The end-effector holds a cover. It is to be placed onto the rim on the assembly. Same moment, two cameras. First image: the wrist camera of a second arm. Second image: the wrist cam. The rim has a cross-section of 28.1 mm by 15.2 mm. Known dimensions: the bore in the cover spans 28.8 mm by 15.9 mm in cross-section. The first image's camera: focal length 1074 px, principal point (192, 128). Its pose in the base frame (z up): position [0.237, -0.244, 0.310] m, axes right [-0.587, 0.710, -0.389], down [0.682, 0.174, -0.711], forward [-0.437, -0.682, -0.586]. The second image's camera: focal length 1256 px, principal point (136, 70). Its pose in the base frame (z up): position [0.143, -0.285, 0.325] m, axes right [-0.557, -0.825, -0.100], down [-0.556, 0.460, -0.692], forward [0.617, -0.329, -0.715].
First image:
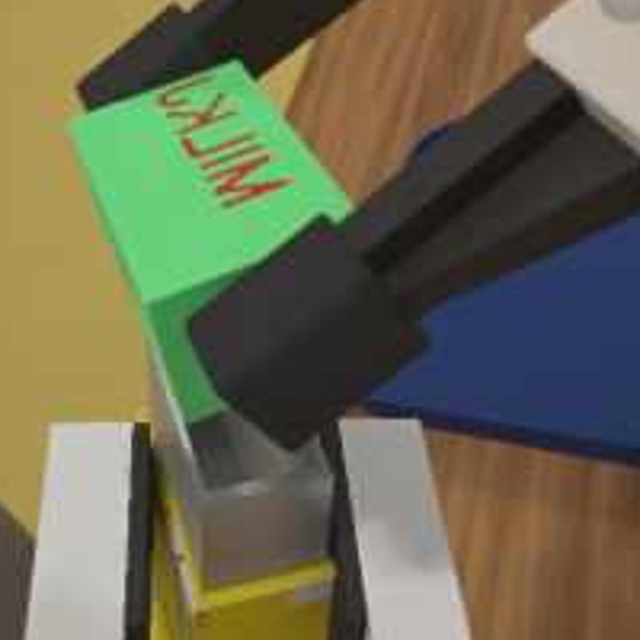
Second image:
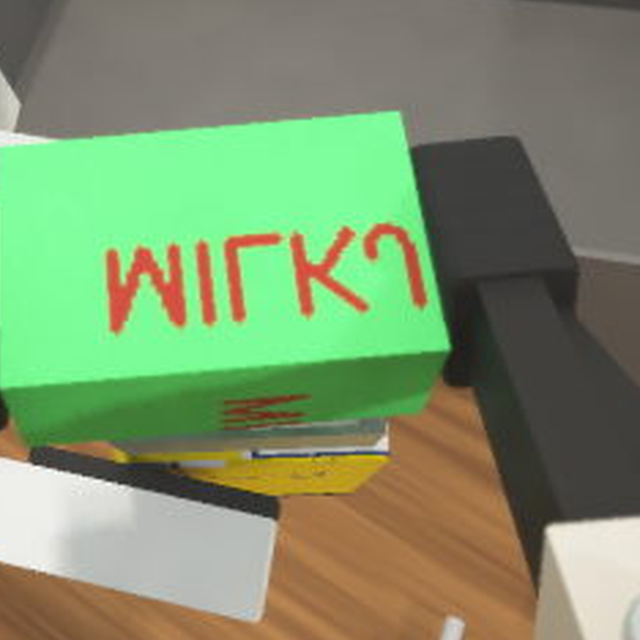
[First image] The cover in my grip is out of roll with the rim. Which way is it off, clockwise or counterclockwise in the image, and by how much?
Counterclockwise, by 3°.

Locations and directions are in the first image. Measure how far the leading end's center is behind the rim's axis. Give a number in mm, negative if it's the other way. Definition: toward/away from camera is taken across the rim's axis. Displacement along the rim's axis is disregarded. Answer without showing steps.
-2.3

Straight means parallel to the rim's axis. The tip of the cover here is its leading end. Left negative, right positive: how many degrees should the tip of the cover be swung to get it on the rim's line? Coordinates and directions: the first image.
-12°

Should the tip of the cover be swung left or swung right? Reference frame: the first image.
It should be swung left.
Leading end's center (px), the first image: (229, 282)
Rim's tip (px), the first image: (232, 396)
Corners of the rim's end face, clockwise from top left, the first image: (145, 327), (258, 306), (333, 476), (201, 506)
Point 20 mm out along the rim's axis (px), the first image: (234, 270)
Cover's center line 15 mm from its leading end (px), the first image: (199, 172)
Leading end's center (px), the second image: (210, 317)
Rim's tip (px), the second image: (241, 362)
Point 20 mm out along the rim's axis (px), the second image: (235, 330)
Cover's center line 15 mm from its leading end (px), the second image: (210, 247)
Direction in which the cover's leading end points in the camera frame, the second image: [0.05, 0.53, 0.84]
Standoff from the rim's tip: 20.4 mm
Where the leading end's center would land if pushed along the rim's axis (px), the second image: (221, 351)
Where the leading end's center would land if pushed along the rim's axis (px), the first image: (227, 411)

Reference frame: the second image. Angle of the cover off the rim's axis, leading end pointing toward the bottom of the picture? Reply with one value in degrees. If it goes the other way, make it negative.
+11

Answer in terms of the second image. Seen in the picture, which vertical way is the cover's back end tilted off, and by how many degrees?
Up, 11°
